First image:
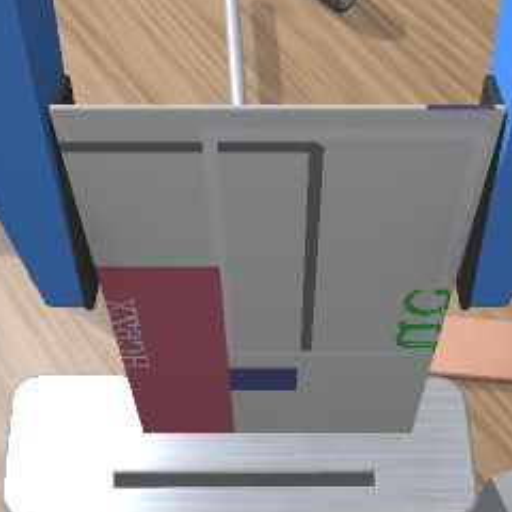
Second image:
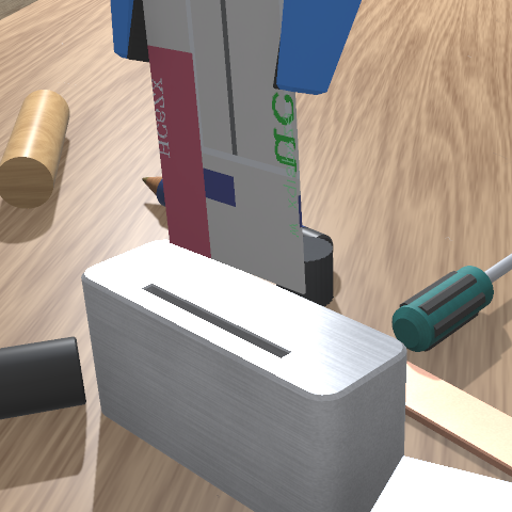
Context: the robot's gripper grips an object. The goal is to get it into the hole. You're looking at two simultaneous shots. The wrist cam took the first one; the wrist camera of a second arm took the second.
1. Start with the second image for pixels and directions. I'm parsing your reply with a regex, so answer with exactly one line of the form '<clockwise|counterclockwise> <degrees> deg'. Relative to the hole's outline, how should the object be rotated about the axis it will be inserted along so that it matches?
counterclockwise 2 deg

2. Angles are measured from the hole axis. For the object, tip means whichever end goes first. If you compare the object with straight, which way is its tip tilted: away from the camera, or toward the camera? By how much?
Toward the camera, 4 degrees

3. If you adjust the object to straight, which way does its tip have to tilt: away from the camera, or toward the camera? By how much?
Away from the camera, 4 degrees

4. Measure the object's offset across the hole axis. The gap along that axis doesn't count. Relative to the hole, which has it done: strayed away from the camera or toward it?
toward

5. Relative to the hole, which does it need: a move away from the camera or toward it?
away

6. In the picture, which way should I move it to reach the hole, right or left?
left

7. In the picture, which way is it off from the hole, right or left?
right

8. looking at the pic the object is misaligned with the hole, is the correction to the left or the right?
to the left
